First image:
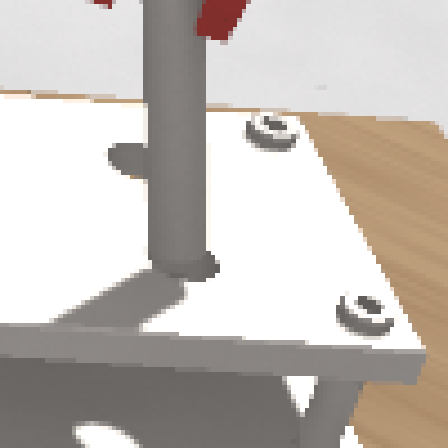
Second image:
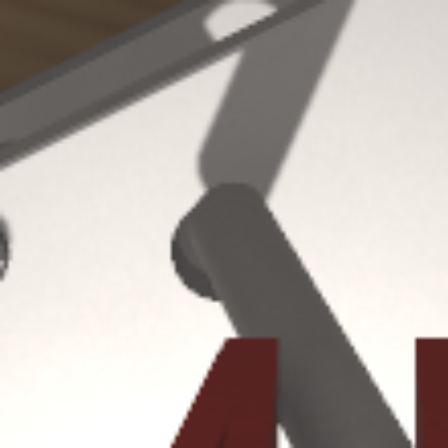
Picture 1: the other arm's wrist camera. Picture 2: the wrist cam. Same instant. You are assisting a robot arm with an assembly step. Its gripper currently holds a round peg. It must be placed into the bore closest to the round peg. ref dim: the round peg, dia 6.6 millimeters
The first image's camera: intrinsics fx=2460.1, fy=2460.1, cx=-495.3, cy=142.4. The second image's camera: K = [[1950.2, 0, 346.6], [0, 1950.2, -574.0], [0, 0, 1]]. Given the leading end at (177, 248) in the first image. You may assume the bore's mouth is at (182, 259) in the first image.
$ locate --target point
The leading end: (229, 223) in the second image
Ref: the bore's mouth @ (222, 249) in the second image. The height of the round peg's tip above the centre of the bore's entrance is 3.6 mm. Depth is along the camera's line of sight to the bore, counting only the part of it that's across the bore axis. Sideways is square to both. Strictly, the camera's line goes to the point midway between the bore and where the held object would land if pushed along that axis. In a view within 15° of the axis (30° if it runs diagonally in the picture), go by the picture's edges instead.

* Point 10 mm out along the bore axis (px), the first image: (206, 187)
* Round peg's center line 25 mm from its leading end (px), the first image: (174, 49)
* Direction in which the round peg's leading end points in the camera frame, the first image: [0.14, 0.88, 0.46]
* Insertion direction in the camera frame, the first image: [-0.11, 0.83, 0.55]
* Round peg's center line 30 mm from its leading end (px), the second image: (323, 397)
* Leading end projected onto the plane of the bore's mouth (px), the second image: (231, 205)
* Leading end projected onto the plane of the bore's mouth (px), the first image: (169, 273)

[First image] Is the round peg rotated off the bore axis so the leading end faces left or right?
Right

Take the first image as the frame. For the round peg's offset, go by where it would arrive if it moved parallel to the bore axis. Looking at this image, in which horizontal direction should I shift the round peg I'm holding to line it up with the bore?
To the right.

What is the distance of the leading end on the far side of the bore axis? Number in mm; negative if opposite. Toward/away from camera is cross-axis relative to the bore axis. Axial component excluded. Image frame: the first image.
-3.6

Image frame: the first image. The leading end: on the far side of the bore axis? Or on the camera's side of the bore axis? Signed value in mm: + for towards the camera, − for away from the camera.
3.6

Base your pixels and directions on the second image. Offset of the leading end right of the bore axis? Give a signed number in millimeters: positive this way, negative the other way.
0.2
